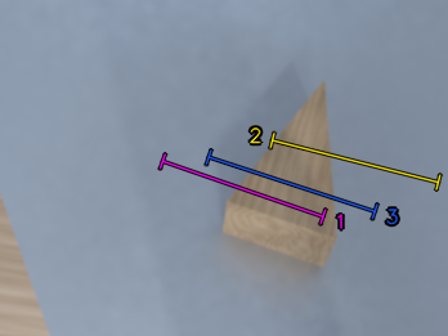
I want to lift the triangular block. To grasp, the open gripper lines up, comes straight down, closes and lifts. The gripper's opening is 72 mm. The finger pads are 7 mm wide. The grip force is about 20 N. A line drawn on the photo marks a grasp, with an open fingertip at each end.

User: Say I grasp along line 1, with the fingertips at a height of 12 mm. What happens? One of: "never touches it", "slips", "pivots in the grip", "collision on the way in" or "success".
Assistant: collision on the way in
